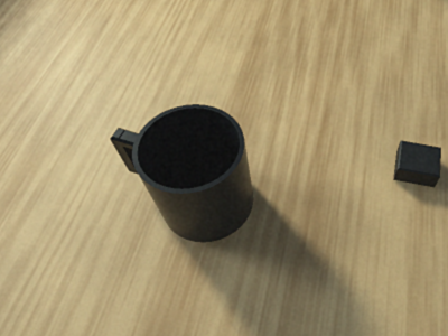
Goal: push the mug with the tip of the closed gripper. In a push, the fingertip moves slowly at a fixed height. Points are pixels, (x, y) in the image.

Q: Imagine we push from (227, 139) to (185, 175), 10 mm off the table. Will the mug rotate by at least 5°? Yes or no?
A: Yes
